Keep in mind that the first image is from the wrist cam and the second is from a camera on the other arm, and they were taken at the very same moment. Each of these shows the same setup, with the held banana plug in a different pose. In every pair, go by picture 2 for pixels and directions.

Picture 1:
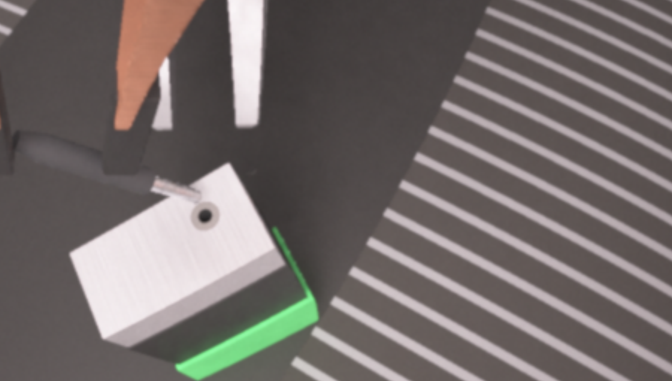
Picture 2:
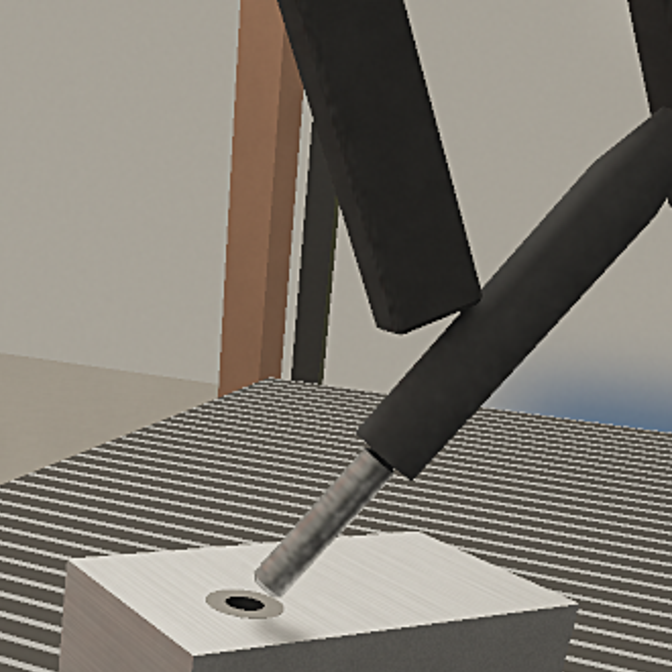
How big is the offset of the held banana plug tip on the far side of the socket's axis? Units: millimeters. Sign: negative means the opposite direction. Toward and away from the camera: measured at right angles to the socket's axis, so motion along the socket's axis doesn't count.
-4.2
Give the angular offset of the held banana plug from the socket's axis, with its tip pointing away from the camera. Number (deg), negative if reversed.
-5
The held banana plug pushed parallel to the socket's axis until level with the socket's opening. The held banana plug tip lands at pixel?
[260, 619]
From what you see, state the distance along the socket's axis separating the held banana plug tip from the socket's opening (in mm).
3.6 mm

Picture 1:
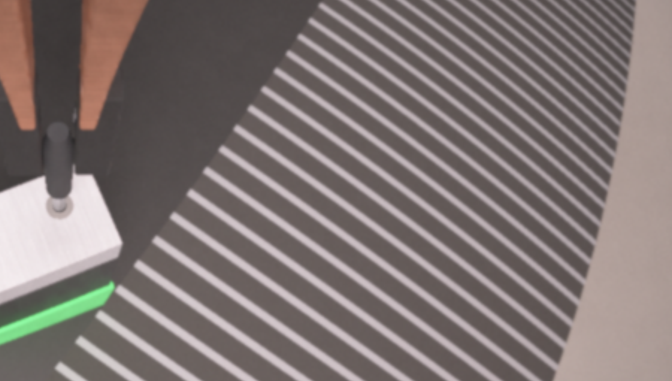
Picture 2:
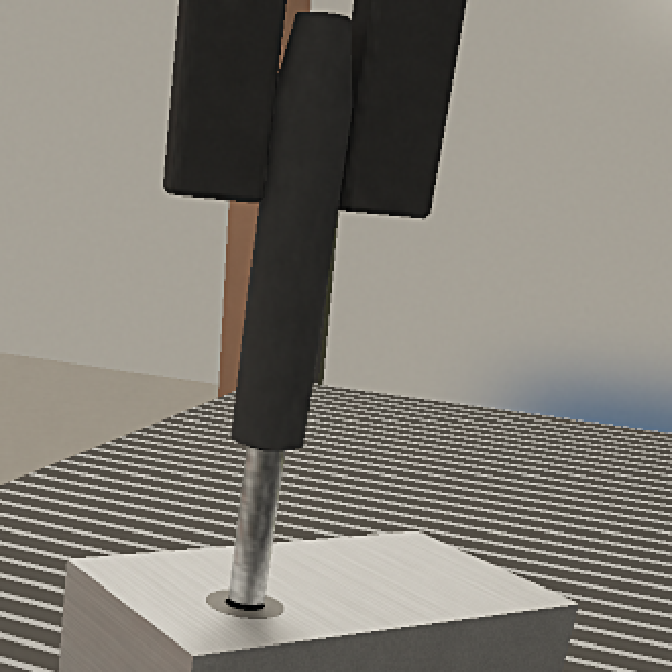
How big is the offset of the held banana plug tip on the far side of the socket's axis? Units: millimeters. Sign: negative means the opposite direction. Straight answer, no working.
0.0
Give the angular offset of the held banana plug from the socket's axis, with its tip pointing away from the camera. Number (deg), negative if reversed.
1
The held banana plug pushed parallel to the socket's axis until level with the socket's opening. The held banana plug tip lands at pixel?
[245, 604]
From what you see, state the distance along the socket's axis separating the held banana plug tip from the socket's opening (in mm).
0.2 mm

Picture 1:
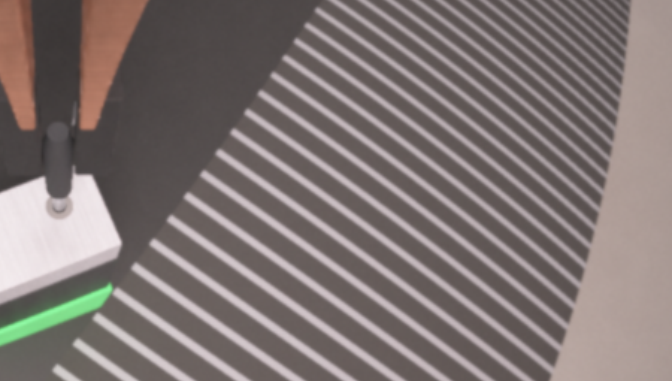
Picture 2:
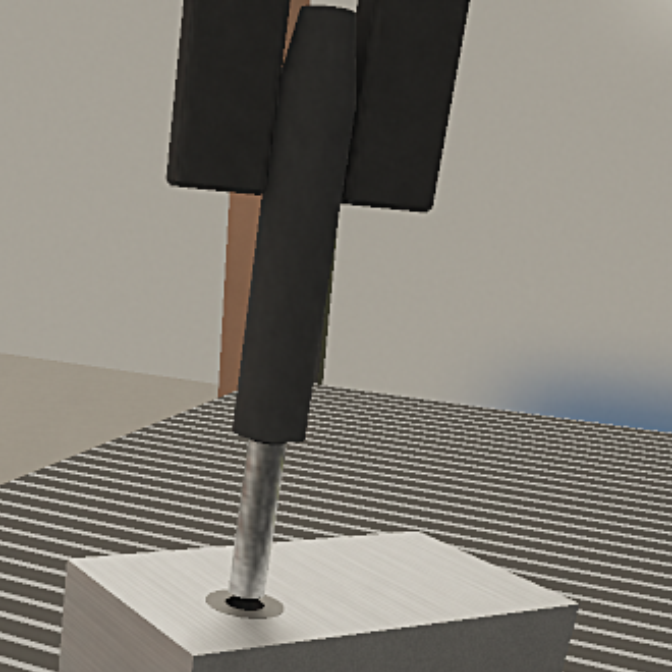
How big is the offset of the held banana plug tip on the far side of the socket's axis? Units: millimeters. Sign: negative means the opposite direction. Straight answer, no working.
0.0
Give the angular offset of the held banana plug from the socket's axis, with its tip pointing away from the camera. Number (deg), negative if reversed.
0
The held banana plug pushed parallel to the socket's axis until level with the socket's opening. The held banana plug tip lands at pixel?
[244, 603]
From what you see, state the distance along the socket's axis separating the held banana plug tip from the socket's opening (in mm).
0.8 mm

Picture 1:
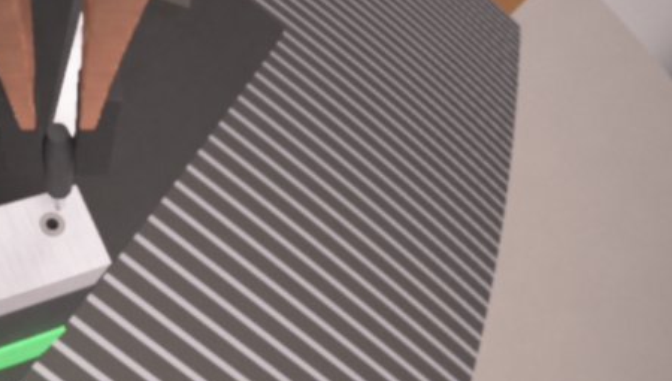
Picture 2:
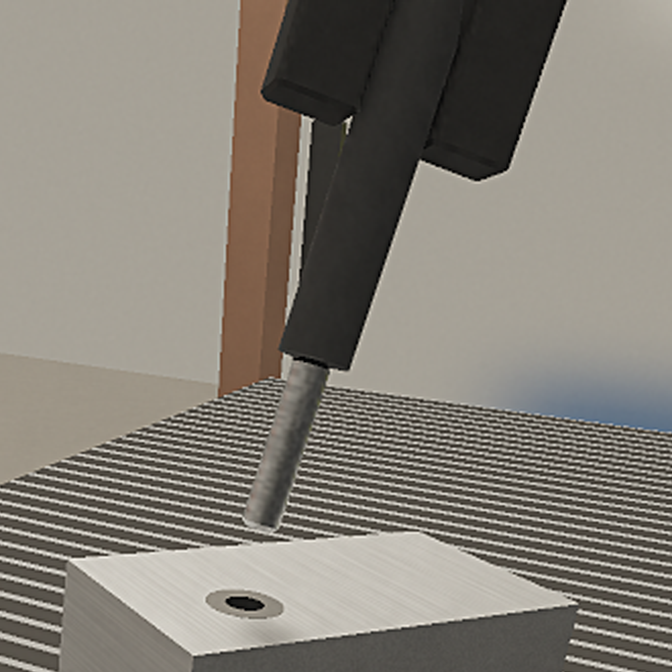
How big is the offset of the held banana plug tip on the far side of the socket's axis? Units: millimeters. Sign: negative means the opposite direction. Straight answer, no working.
-2.2
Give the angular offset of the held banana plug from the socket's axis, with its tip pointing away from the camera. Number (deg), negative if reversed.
-12
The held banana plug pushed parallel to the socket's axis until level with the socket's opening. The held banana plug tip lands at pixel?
[246, 611]
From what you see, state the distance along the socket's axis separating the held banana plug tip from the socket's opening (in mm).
9.3 mm

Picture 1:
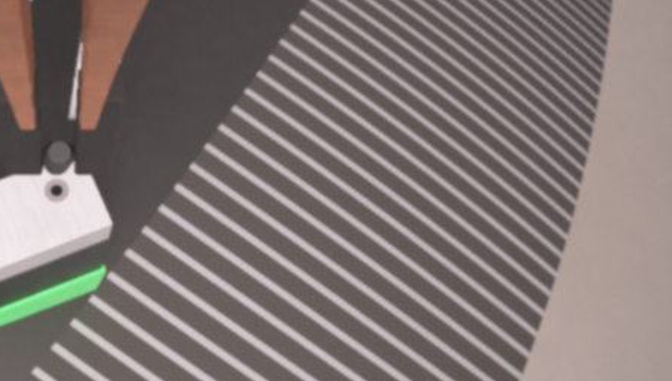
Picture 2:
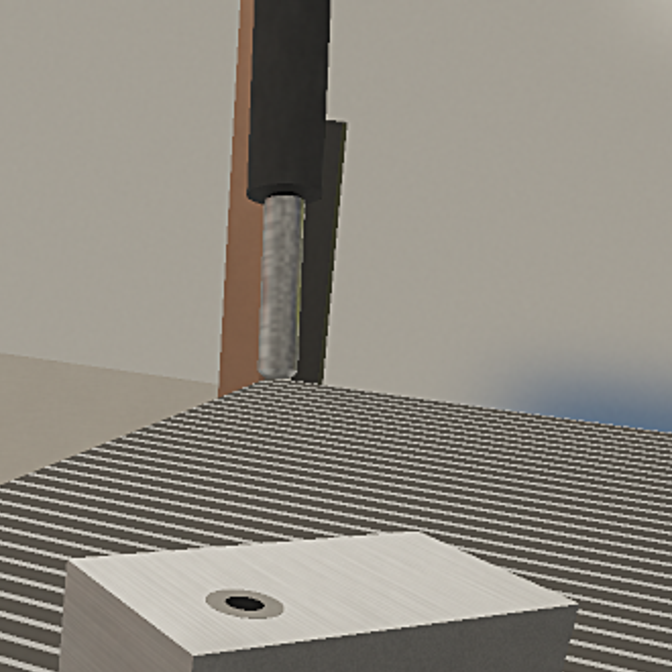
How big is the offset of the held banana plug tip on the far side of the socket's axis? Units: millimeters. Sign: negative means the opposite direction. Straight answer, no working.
0.0
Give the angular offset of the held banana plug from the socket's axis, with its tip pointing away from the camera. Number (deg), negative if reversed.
-17
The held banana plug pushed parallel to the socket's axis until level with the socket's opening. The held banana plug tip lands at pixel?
[245, 603]
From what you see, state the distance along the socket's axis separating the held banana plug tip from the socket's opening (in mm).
24.7 mm
